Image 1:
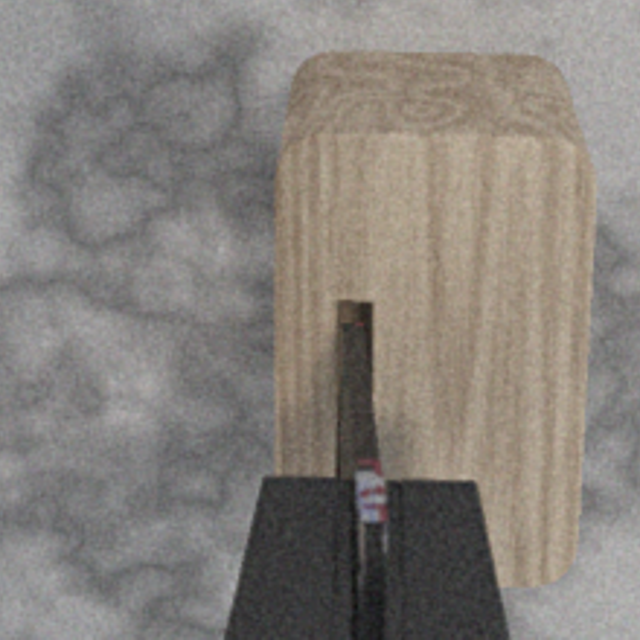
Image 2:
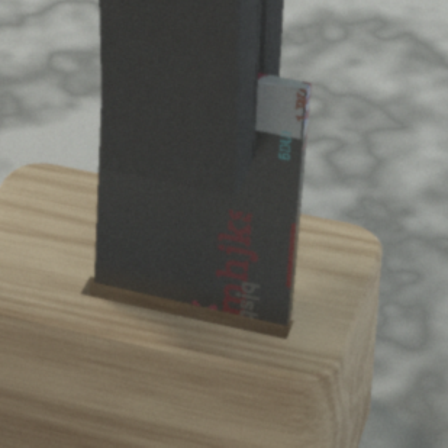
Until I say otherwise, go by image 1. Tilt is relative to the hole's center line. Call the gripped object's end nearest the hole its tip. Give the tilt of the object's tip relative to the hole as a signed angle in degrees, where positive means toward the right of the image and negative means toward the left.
-4°

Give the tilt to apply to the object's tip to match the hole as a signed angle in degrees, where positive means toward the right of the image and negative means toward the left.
+4°

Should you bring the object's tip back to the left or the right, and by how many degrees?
The right, 4°

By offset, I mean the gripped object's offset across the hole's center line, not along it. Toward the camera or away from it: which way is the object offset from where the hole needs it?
Away

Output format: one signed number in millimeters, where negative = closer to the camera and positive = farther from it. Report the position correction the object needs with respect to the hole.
-0.7

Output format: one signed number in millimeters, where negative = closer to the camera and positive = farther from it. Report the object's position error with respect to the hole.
0.7
